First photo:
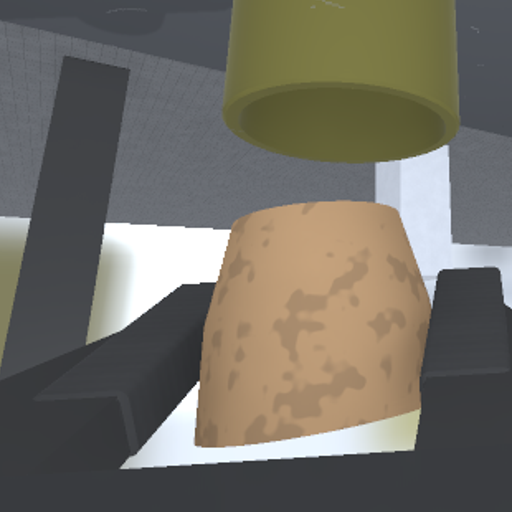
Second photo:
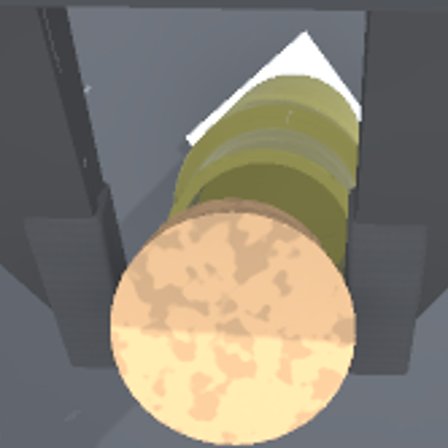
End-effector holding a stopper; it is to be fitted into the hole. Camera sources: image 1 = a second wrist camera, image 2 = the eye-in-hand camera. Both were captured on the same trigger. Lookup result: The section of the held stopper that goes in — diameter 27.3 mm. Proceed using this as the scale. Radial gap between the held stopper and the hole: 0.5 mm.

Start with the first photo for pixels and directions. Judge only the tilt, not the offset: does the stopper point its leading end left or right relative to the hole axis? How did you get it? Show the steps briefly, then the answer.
Leading end at [319, 221]
20 mm back along its center line: [327, 377]
If it were straight, that would be at [313, 379]
The difference has a component of 14.5 px right
At about 8.45 px/mm, that's 14.5 / 8.45 = 1.7 mm
Its rear end leans asin(1.7 / 20) = 5° that way, so its leading end points left
Answer: Left
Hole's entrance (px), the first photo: [347, 130]
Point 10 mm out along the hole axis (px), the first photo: [345, 198]
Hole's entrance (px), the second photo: [265, 255]
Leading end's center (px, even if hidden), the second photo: [235, 278]
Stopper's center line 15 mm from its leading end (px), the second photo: [234, 311]
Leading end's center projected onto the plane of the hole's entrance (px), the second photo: [243, 255]
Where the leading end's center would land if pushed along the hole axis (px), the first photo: [323, 131]
